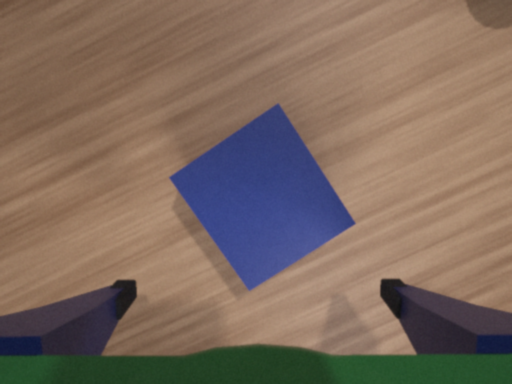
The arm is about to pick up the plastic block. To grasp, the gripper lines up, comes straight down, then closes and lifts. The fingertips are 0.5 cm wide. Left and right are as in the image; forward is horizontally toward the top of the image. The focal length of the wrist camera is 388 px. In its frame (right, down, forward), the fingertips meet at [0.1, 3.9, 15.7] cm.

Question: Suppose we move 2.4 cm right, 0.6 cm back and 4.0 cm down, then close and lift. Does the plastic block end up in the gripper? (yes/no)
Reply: no

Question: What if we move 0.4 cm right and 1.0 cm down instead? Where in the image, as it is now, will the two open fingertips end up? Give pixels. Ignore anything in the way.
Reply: [153, 278] and [381, 277]

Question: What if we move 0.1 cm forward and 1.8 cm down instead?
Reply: [149, 269] and [367, 268]

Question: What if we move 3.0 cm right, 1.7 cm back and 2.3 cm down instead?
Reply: [217, 302] and [427, 302]

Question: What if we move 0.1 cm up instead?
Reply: [136, 289] and [380, 288]

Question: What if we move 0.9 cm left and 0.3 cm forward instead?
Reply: [113, 282] and [356, 281]
